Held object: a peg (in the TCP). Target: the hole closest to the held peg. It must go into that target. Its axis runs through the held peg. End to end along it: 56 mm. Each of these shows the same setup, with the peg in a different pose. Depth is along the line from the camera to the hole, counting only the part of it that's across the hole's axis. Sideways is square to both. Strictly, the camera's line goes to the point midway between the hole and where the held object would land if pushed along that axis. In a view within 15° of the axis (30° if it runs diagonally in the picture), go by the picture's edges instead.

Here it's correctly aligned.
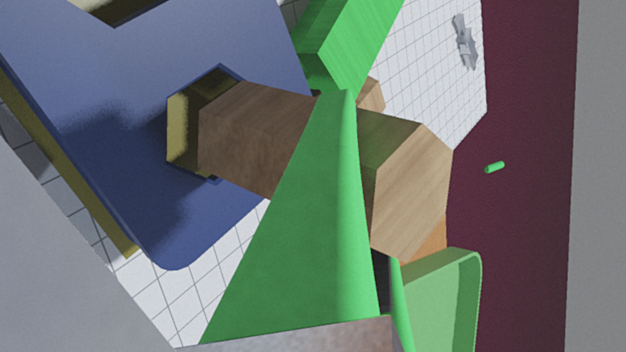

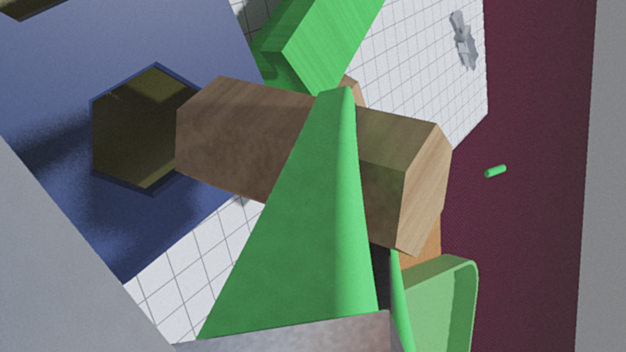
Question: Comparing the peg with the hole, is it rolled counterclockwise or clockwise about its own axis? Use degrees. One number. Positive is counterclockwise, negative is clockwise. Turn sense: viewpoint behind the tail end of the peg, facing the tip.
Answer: 0
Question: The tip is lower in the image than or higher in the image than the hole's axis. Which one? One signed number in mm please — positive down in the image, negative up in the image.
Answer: -6.0
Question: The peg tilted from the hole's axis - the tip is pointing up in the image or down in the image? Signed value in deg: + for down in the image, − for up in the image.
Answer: 6
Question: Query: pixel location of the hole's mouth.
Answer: [155, 131]
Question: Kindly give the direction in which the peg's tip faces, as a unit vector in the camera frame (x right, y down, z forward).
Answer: [-0.87, -0.20, 0.44]

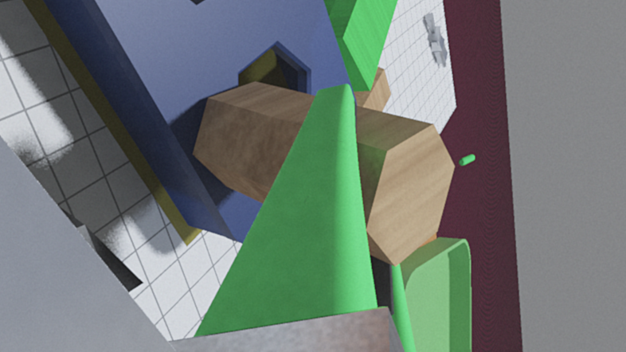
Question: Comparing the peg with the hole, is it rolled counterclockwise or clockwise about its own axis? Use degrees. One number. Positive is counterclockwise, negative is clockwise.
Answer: -15
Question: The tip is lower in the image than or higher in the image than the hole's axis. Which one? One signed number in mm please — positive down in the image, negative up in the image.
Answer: 10.0
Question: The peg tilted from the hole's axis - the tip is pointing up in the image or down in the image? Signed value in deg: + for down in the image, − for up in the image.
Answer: -6
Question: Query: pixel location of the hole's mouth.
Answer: [277, 101]
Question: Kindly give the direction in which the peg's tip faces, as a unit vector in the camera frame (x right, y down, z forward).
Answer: [-0.75, -0.19, 0.63]

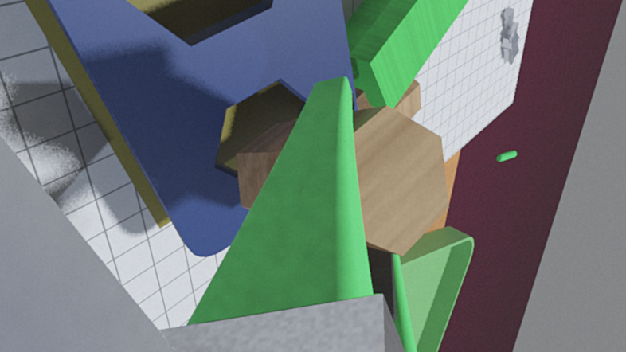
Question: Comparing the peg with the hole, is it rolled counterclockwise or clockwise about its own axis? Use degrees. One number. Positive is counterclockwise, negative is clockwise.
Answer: 4
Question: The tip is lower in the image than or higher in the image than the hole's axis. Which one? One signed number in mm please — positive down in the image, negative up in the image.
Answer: 5.9
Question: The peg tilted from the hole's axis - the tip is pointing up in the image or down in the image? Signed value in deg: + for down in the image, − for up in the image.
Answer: 14
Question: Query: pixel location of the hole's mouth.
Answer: [267, 134]
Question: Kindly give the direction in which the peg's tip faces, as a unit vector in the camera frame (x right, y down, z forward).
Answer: [-0.52, 0.06, 0.85]
